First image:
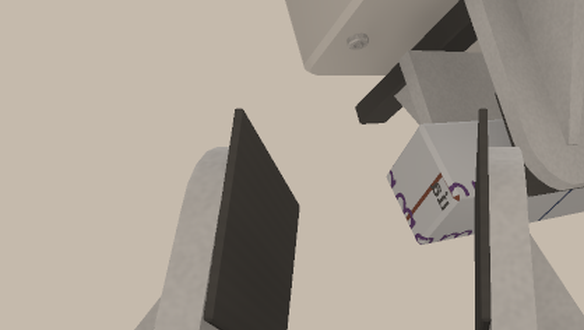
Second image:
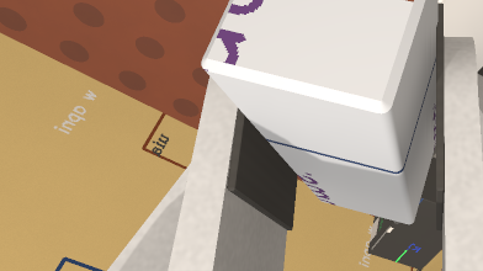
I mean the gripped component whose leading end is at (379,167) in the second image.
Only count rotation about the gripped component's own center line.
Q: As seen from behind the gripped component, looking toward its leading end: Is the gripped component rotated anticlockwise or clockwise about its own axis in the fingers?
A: clockwise
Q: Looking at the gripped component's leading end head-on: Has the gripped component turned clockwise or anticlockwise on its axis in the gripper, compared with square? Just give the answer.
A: anticlockwise
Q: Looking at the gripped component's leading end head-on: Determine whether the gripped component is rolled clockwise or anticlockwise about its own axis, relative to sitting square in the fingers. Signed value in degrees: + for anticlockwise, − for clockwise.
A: 15
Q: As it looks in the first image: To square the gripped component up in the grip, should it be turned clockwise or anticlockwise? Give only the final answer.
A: clockwise
